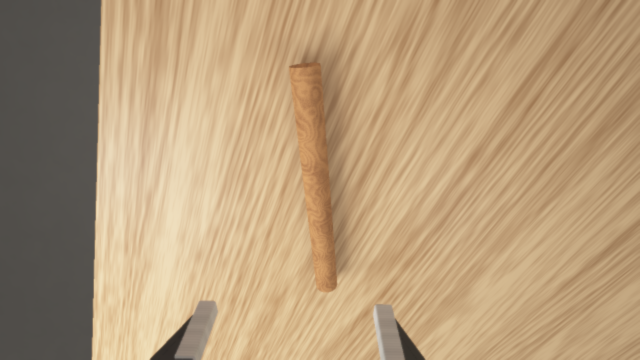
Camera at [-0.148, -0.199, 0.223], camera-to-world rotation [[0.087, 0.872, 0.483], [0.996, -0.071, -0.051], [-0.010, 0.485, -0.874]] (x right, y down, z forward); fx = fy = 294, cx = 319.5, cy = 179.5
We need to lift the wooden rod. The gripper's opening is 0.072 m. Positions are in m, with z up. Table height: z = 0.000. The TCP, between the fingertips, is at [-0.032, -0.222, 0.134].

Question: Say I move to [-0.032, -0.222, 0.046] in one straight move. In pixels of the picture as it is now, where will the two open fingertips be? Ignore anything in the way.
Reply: [255, 201] and [355, 203]

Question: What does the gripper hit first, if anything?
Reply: Nothing
